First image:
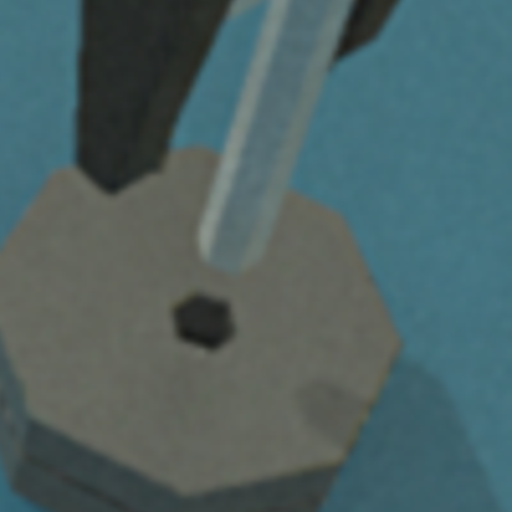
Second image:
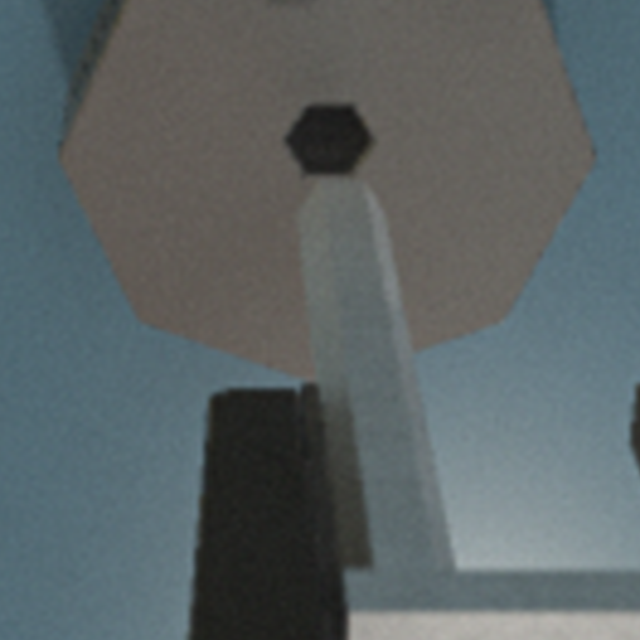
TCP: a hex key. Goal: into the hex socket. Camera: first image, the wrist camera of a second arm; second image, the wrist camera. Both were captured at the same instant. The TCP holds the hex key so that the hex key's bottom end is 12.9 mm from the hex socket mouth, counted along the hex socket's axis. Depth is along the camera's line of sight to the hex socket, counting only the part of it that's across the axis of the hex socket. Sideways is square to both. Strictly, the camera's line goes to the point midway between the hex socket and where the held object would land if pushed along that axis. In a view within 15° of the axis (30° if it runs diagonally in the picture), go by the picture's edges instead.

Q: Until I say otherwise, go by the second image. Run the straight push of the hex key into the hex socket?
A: Yes. It's lined up and straight, so slide it straight in.
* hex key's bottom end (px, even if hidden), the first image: [228, 250]
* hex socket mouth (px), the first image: [205, 320]
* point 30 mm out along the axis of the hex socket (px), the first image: [263, 149]
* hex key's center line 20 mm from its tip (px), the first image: [268, 130]
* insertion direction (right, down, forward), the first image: [-0.03, 0.49, 0.87]
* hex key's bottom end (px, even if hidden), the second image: [340, 210]
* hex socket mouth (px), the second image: [329, 141]
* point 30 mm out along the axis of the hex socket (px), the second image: [357, 319]
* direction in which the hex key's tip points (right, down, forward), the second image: [0.00, -0.43, 0.90]
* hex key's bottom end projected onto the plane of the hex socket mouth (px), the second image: [329, 142]
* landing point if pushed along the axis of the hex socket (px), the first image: [204, 320]
